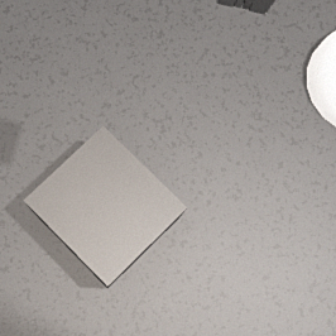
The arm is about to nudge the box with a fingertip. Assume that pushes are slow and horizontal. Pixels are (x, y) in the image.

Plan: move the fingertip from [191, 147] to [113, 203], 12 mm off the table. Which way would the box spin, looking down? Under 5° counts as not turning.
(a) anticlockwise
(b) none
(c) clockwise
b
